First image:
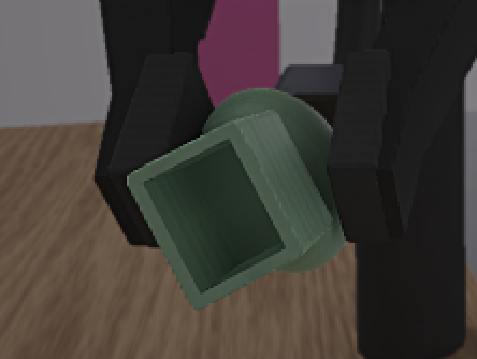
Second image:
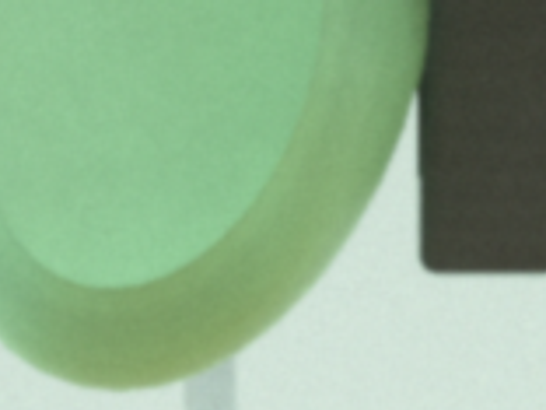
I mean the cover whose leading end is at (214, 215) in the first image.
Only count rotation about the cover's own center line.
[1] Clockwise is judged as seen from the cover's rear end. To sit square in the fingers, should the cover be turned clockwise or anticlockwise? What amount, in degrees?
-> anticlockwise, 27.3°
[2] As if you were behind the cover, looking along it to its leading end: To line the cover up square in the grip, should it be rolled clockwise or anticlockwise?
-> anticlockwise
